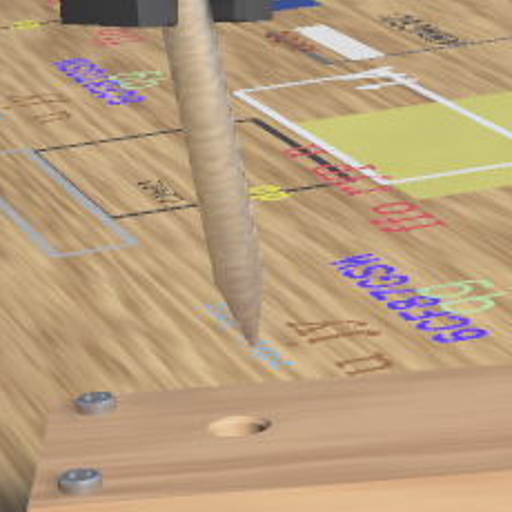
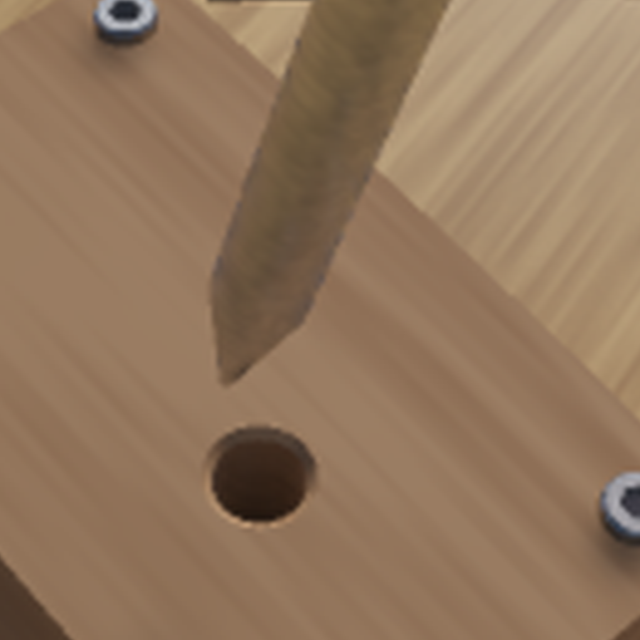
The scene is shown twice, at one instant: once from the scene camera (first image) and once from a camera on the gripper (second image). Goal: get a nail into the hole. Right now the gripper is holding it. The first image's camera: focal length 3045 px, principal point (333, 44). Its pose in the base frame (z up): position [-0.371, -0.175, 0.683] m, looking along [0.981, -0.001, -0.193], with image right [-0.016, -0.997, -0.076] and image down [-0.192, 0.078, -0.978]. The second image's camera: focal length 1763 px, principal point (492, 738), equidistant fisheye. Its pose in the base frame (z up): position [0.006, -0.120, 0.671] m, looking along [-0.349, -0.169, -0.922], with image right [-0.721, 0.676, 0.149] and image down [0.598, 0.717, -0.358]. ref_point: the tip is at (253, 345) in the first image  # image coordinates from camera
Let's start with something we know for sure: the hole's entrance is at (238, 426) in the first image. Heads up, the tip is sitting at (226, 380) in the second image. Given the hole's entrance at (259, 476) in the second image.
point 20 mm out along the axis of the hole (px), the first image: (224, 260)
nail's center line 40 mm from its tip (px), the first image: (188, 27)
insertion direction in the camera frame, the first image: [0.08, 0.98, 0.19]
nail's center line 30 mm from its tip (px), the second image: (367, 31)
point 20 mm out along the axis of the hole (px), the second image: (272, 295)
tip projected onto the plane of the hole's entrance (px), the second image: (224, 458)
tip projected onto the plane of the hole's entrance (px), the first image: (260, 422)
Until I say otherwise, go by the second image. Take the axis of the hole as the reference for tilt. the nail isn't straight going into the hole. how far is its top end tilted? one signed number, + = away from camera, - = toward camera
+2°
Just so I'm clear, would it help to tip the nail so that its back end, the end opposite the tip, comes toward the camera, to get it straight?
Yes
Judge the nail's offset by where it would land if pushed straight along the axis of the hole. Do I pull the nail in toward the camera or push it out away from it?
Pull it in toward the camera, 1.2 mm.
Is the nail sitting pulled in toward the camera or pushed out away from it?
Pushed out away from the camera, 1.2 mm.
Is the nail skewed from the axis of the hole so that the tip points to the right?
no
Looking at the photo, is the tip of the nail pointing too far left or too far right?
It's pointing too far left.
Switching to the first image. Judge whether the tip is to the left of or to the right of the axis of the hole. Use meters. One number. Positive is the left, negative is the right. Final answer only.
-0.0025
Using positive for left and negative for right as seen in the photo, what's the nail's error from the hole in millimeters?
-2.5 mm
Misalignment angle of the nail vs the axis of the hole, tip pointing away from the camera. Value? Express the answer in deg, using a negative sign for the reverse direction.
9
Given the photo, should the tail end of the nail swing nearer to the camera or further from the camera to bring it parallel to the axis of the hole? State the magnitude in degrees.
further, 9°
